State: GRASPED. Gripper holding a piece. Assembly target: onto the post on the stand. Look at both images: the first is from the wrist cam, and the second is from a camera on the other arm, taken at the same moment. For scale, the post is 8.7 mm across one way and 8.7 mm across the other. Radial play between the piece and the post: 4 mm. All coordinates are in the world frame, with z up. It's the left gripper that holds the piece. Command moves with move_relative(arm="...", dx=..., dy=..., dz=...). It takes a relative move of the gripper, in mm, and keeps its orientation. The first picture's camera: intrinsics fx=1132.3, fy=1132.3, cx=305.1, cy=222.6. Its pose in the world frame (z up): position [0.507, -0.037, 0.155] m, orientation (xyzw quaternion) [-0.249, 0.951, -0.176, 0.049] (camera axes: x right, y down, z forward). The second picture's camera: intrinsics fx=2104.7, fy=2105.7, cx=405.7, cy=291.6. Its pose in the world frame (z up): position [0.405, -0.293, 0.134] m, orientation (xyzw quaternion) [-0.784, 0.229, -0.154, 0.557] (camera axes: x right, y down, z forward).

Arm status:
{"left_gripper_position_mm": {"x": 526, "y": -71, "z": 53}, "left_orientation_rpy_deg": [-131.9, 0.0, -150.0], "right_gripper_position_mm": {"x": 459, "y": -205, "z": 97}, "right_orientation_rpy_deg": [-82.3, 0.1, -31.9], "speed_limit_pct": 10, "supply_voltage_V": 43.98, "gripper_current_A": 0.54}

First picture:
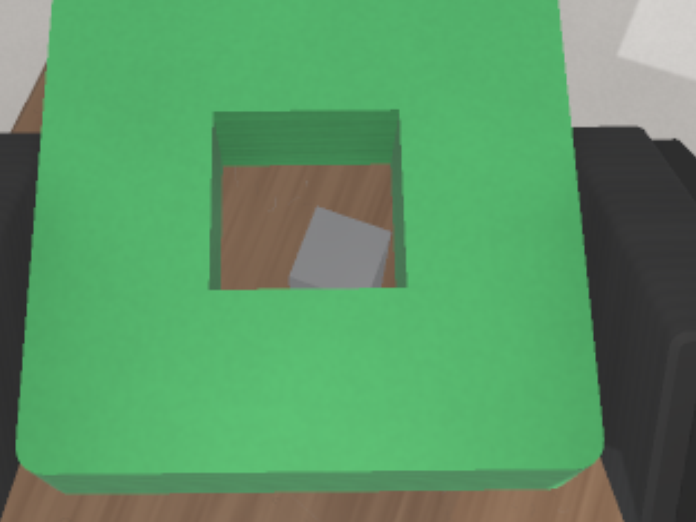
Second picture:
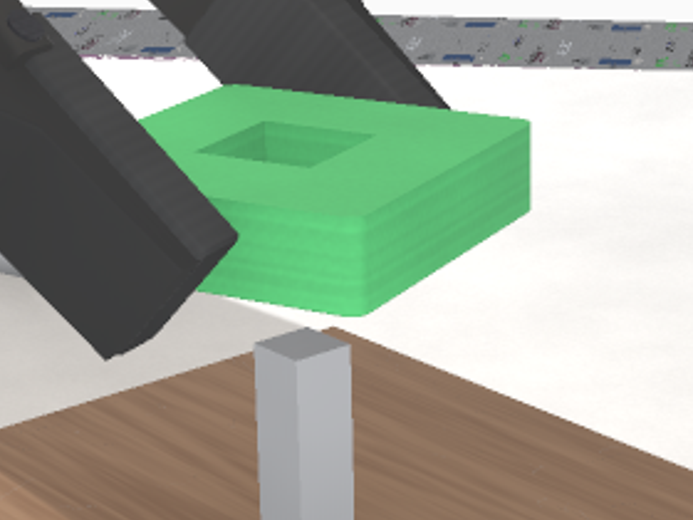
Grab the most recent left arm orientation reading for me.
[-131.9, 0.0, -150.0]
